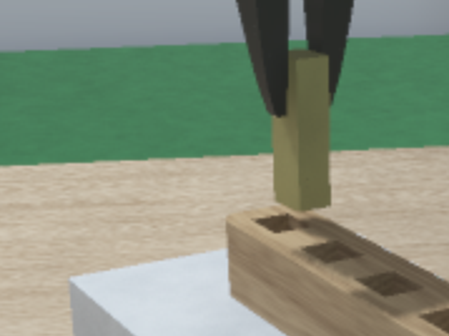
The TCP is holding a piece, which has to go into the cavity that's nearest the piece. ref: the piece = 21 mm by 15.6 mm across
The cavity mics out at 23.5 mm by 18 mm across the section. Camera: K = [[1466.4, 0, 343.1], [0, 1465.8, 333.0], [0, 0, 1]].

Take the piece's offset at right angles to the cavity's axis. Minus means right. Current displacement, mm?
-9.4 mm
